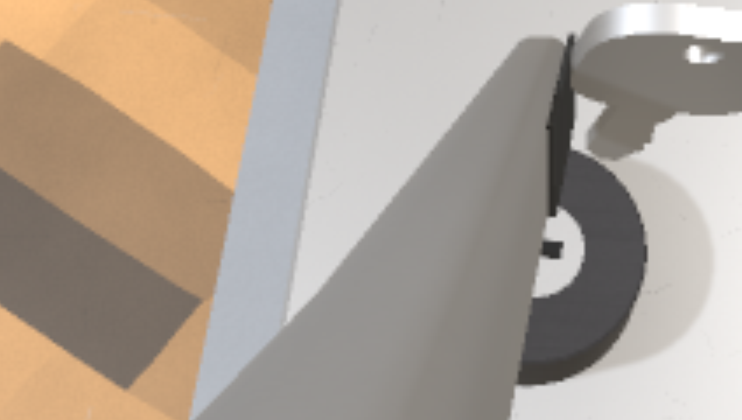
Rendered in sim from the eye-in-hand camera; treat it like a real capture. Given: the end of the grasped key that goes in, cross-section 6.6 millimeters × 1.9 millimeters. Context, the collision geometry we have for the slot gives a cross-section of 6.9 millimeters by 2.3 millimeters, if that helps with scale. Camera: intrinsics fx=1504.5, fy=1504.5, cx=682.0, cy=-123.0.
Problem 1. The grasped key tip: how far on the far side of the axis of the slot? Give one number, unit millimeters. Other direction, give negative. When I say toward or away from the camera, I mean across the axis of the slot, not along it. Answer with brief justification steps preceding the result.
Lower end at (607, 151), slot at (535, 248)
Gap along the axis ≈ 30.5 mm
Pushed straight in, it lands at (586, 235)
Its miss has a component of 23.4 px farther from the camera
Scale that way ≈ 7.58 px/mm
Offset = 23.4 / 7.58 = 3.1 mm
Final answer: 3.1
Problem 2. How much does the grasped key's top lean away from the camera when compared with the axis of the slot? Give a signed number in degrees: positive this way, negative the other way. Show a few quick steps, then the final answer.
Lower end at (607, 151)
30 mm back along its center line: (685, 60)
If it were straight, that would be at (636, 39)
The difference has a component of 8.0 px closer to the camera
At about 9.47 px/mm, that's 8.0 / 9.47 = 0.8 mm
Its top leans asin(0.8 / 30) = 2° that way, so its lower end points farther from the camera
Final answer: -2
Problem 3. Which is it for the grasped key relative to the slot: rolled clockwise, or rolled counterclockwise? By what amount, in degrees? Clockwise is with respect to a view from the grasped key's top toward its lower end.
2° counterclockwise
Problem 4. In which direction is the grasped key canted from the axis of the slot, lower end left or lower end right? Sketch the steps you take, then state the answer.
Lower end at (607, 151)
30 mm back along its center line: (685, 60)
If it were straight, that would be at (636, 39)
The difference has a component of 52.2 px right
At about 10.4 px/mm, that's 52.2 / 10.4 = 5.0 mm
Its top leans asin(5.0 / 30) = 10° that way, so its lower end points left
Final answer: left
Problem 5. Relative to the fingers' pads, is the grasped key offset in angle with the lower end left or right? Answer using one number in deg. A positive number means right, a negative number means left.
-17
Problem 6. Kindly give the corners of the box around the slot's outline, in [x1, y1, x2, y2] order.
[507, 237, 563, 259]
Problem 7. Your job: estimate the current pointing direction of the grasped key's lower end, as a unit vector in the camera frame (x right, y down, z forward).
[-0.29, 0.45, 0.85]
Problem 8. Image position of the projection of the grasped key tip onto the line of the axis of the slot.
(549, 165)
